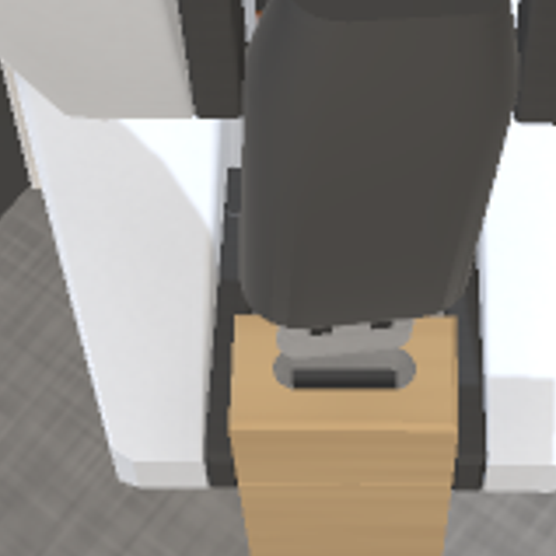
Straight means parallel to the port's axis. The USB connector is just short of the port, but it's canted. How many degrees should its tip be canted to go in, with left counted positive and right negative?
-5°
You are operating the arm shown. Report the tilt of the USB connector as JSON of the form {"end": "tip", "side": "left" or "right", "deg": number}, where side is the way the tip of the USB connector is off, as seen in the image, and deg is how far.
{"end": "tip", "side": "left", "deg": 5}
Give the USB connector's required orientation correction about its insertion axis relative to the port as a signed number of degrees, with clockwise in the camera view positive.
10°
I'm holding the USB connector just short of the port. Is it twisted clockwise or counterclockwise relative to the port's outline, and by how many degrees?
Counterclockwise, 10 degrees.
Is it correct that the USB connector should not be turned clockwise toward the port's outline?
No
